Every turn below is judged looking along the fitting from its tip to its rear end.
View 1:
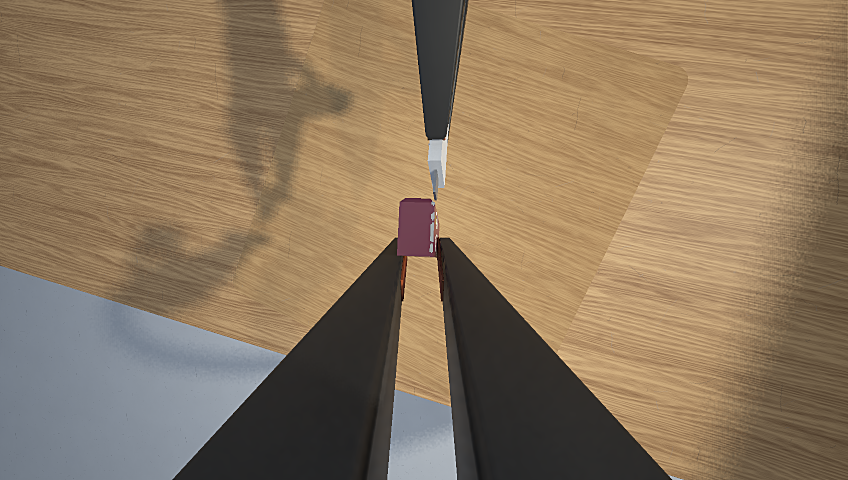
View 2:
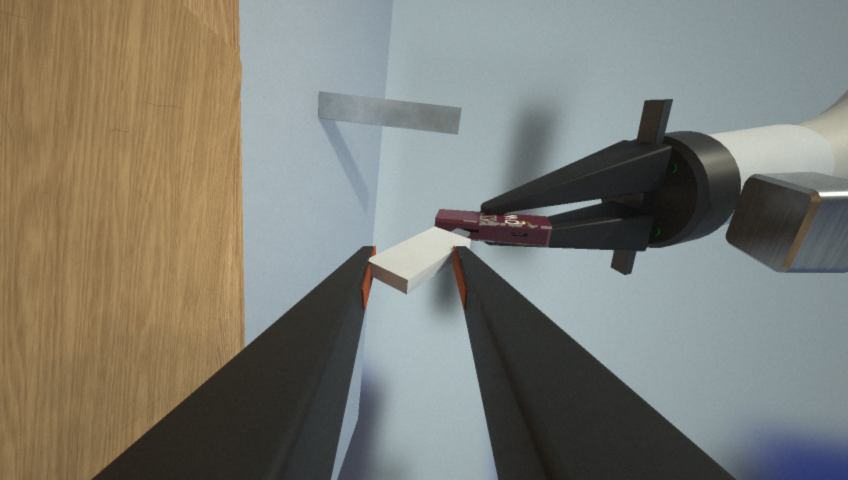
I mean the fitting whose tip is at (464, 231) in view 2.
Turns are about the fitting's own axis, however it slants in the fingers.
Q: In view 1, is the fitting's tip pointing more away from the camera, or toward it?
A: toward
